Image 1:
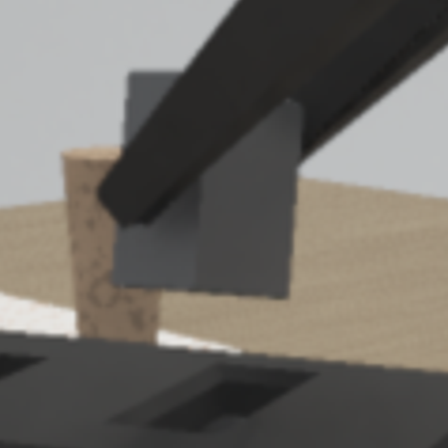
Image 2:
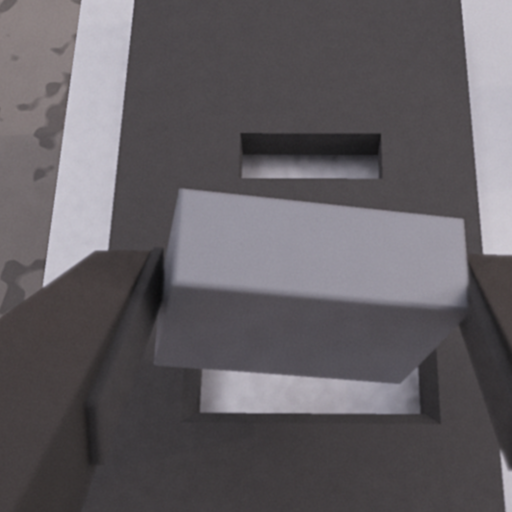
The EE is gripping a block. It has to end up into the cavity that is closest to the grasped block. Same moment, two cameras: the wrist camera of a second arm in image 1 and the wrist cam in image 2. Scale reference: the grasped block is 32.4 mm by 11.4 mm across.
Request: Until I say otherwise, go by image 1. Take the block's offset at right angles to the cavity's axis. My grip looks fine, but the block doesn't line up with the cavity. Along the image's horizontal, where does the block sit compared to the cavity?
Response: To the left of it.
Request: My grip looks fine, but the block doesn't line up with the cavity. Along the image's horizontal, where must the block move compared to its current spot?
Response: To the right of it.
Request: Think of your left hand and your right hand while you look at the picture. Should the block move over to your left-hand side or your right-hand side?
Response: It should move over to the right-hand side.
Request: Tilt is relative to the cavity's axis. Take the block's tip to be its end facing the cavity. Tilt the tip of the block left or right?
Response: Right
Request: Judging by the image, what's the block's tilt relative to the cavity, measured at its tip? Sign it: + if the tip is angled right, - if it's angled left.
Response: -4°
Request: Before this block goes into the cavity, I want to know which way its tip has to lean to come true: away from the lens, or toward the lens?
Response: Away from the lens
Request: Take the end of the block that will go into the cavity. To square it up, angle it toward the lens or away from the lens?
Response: Away from the lens
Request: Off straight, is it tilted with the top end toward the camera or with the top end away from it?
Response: Top away
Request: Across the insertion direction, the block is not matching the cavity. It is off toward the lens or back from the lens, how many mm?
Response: Toward the lens, 4 mm.
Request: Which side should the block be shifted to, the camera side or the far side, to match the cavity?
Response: The far side, 4 mm.
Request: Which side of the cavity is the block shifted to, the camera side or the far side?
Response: The camera side, 4 mm.
